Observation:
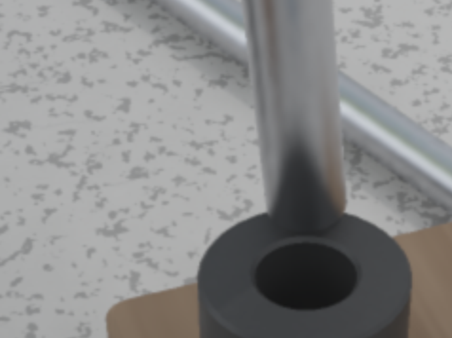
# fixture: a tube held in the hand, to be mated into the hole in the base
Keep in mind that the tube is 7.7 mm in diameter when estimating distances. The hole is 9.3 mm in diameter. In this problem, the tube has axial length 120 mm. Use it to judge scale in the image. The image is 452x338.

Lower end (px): (306, 203)
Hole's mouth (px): (306, 272)
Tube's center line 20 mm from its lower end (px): (291, 39)
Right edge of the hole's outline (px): (357, 272)
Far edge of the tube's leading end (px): (307, 176)
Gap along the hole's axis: 0.8 mm
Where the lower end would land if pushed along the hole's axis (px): (306, 209)
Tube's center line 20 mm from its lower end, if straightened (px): (309, 31)
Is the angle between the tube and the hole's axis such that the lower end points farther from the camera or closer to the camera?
Farther
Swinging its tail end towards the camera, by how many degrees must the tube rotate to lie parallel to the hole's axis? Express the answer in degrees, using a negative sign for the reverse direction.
-4
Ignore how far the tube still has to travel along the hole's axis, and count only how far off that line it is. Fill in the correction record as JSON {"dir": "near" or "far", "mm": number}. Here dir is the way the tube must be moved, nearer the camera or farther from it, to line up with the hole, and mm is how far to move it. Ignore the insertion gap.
{"dir": "near", "mm": 8.9}
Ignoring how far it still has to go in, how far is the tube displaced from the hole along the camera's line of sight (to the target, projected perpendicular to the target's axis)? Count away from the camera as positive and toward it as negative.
+8.9 mm
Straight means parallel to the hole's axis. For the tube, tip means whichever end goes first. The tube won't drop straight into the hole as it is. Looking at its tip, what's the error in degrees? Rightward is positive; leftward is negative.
+5°
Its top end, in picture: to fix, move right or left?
right
